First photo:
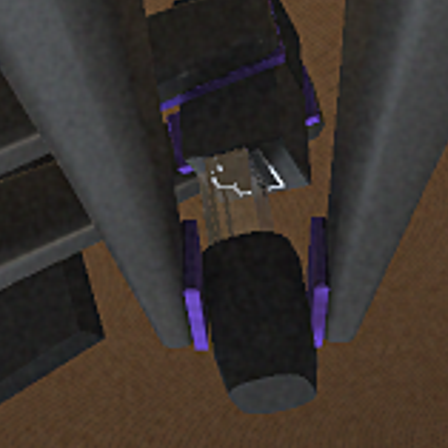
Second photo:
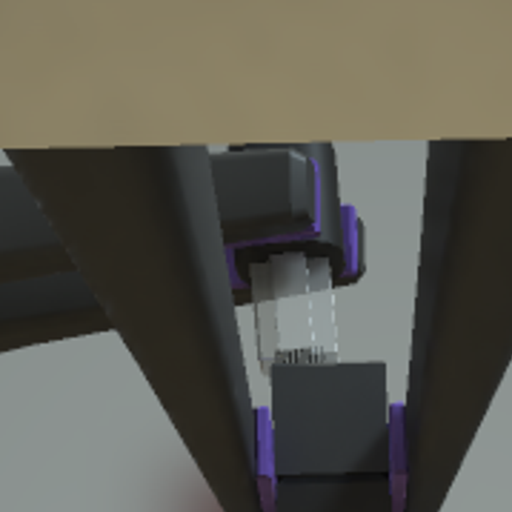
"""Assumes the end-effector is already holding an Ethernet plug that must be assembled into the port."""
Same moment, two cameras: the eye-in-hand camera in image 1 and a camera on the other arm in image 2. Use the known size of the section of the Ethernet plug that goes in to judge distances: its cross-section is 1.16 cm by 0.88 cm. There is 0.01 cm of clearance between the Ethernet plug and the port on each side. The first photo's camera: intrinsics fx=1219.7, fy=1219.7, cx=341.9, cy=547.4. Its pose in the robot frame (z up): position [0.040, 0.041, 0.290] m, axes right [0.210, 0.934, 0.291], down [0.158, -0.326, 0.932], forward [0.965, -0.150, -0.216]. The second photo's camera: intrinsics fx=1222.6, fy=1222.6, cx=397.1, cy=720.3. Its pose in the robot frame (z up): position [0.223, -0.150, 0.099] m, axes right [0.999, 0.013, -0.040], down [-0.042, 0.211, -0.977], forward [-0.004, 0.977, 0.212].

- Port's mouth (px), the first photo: [249, 173]
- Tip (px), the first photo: [236, 171]
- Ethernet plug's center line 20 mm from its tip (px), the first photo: [255, 287]
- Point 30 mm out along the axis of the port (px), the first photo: [262, 353]
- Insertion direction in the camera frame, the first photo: [-0.08, -0.98, 0.18]
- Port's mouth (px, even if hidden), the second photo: [328, 376]
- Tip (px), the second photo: [299, 365]
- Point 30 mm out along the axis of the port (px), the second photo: [319, 176]
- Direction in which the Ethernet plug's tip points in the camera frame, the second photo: [0.09, 0.99, -0.09]
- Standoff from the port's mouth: 2 mm
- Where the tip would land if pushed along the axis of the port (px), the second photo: [299, 376]
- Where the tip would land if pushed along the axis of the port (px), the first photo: [235, 161]
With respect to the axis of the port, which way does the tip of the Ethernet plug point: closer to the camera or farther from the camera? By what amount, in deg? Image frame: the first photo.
4° farther
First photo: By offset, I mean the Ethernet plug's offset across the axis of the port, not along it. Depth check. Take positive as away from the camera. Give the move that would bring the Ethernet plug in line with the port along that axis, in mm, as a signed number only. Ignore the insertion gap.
+4
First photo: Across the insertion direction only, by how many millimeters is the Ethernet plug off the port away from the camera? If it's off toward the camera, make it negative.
-4 mm
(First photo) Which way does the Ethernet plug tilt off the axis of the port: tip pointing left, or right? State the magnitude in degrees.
5° left
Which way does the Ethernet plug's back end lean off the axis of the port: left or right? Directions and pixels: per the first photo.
Right
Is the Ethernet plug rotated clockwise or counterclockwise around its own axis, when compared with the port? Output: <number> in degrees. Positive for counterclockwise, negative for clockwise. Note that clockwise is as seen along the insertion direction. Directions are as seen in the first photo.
-3
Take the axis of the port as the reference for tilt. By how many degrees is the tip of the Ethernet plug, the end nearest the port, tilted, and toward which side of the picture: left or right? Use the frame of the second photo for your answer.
2° to the right
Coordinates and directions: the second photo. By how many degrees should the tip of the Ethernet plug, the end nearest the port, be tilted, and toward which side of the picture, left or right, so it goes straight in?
2° to the left
